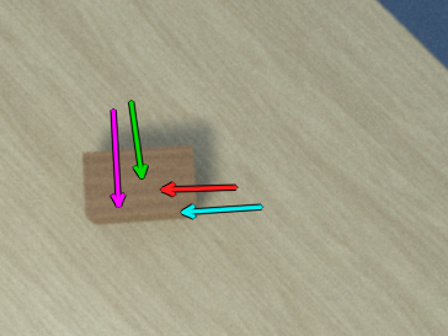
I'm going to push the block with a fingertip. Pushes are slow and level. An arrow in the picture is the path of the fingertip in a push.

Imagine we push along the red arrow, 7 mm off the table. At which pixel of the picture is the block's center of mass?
(141, 186)

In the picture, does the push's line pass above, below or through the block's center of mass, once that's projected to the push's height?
Through it

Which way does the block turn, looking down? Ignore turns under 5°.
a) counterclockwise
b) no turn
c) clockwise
b
